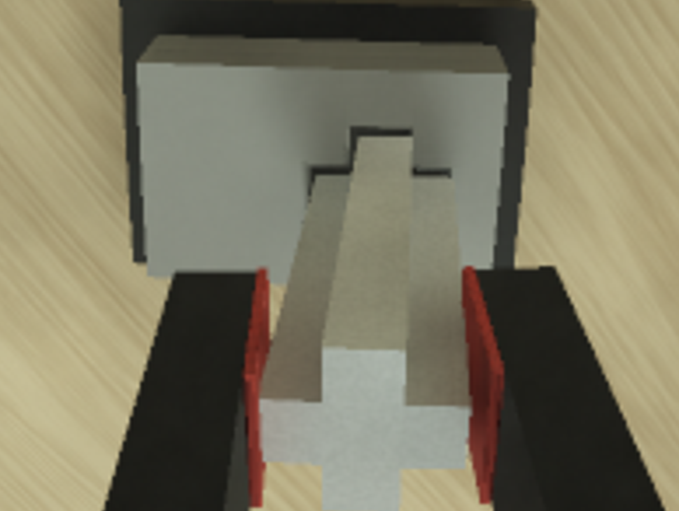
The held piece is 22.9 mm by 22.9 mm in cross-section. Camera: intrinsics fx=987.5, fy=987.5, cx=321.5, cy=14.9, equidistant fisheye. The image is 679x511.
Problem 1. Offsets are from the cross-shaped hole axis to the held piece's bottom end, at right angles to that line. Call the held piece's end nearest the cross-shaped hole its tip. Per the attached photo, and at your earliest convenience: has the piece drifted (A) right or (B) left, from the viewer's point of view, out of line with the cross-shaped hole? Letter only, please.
A

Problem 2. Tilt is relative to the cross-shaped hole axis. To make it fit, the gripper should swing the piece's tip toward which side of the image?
Left

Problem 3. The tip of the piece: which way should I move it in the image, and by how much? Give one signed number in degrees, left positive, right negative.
3°

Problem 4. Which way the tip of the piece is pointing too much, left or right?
It points too much to the right.

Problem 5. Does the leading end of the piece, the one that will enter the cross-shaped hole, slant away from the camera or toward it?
away

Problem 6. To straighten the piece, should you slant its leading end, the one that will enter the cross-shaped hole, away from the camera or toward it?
toward

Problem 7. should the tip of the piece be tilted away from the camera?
no
